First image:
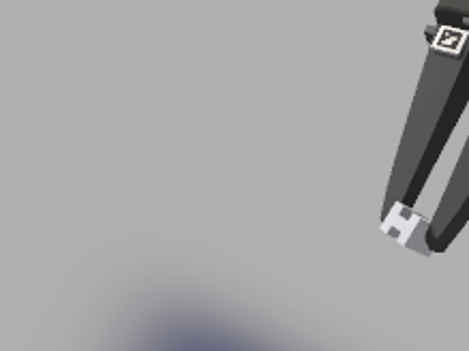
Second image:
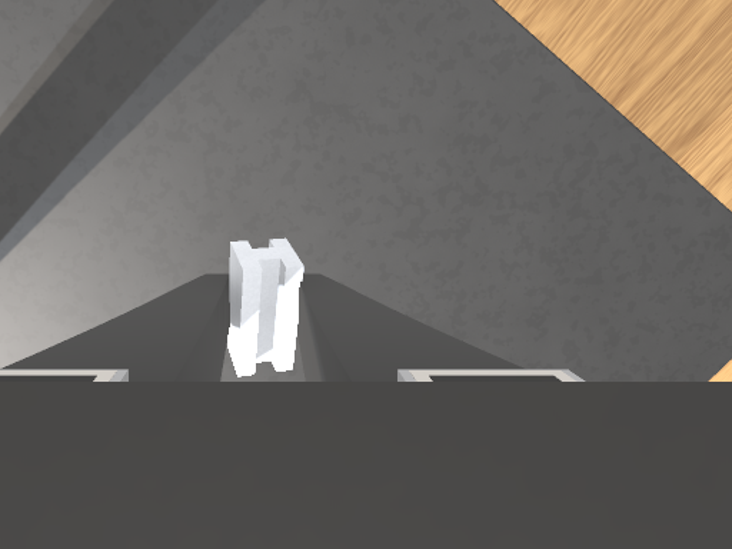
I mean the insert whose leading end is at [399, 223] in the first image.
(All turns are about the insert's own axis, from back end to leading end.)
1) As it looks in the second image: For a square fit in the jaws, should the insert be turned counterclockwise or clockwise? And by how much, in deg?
15° clockwise
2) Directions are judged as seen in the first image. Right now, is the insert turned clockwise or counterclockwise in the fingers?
clockwise
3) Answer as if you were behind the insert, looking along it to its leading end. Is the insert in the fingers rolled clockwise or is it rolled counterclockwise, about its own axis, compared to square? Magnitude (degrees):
15° counterclockwise
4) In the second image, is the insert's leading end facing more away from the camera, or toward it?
away
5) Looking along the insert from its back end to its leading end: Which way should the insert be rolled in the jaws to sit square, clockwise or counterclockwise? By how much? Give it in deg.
15° clockwise
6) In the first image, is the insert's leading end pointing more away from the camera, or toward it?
toward
